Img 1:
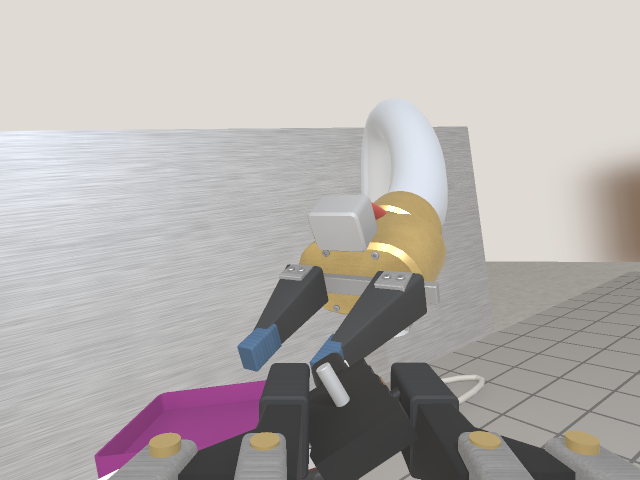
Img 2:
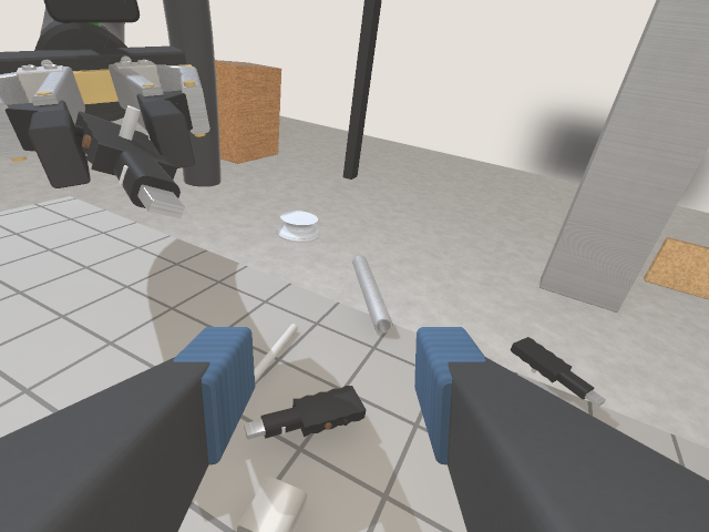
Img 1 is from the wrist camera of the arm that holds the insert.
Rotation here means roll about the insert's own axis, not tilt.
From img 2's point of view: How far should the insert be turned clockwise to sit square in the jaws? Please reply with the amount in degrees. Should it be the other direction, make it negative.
-30.4
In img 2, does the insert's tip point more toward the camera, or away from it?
Toward
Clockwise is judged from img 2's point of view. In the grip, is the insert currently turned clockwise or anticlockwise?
Clockwise
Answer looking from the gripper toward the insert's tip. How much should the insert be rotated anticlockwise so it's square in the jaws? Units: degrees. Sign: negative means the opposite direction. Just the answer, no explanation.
-30.4
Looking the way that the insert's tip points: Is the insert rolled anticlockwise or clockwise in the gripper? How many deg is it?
30.4 degrees anticlockwise
